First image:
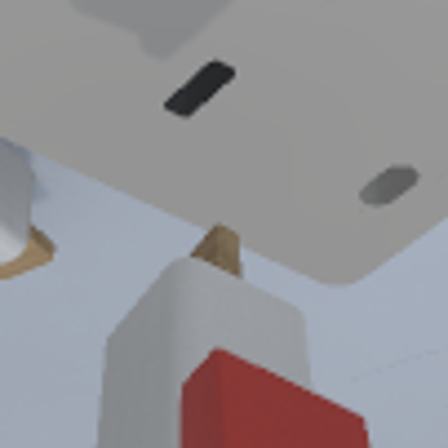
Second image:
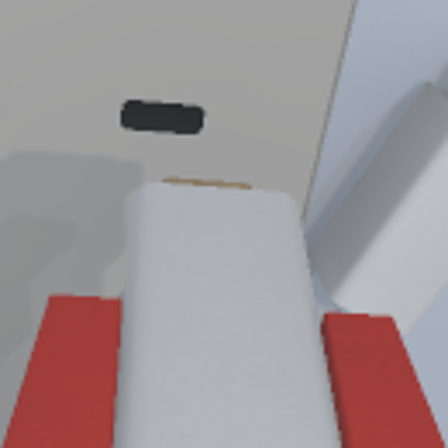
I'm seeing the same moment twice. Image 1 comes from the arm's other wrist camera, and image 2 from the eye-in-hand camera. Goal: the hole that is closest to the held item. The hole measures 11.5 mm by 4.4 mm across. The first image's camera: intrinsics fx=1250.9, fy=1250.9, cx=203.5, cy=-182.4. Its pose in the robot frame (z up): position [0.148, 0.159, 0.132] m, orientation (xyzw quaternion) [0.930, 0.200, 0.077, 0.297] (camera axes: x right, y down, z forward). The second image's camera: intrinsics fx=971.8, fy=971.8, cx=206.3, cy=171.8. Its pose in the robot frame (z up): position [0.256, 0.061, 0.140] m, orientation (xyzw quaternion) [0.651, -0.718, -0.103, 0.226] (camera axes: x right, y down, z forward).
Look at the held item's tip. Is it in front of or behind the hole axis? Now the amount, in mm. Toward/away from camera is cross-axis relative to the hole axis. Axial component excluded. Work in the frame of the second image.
0 mm
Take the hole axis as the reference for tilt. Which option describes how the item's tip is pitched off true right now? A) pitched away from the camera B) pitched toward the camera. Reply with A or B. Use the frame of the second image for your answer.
B
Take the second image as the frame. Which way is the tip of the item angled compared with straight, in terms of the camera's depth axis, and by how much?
Toward the camera, 3°
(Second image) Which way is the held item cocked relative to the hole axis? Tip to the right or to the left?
right
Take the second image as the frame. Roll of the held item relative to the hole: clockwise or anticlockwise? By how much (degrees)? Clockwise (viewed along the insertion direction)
5° anticlockwise
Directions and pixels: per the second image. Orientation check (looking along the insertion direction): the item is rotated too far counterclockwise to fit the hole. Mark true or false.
True
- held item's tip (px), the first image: (204, 256)
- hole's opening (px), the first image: (199, 89)
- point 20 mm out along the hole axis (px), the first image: (203, 218)
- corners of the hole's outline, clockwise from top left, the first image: (159, 107), (213, 57), (239, 71), (186, 120)
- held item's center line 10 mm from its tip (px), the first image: (204, 323)
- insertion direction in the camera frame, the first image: [-0.02, -0.58, 0.81]
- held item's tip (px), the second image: (205, 192)
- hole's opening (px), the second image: (162, 117)
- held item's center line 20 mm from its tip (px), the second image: (210, 308)
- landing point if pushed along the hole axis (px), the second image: (172, 111)
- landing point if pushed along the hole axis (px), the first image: (200, 98)
